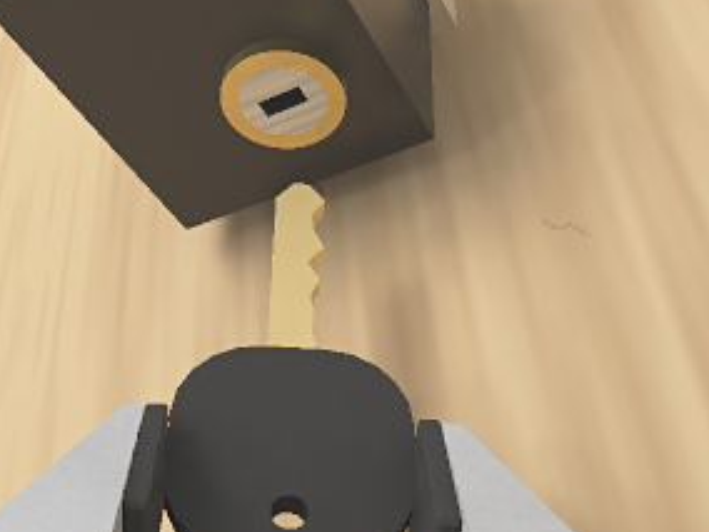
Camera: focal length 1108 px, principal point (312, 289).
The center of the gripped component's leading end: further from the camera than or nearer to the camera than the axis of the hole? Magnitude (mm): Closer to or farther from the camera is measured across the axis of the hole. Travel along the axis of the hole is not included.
4.0 mm further

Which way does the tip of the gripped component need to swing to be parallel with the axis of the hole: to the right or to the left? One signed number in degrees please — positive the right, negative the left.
1.4

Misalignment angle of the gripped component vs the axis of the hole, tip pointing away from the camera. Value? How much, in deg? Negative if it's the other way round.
1.5

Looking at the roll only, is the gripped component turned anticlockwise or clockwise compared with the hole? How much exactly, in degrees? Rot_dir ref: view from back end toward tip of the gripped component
33.5 deg clockwise

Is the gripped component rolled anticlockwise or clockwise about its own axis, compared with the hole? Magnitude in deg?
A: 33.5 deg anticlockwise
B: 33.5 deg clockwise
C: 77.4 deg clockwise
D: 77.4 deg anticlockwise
B
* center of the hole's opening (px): (283, 101)
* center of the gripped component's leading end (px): (300, 191)
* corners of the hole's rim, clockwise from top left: (257, 102), (298, 85), (308, 100), (268, 117)
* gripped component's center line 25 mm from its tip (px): (295, 333)
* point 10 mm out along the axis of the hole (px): (278, 150)
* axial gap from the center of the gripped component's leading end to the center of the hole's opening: 13.5 mm
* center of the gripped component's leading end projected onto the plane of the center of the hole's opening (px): (305, 124)
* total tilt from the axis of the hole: 2.1 deg
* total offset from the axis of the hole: 5.3 mm
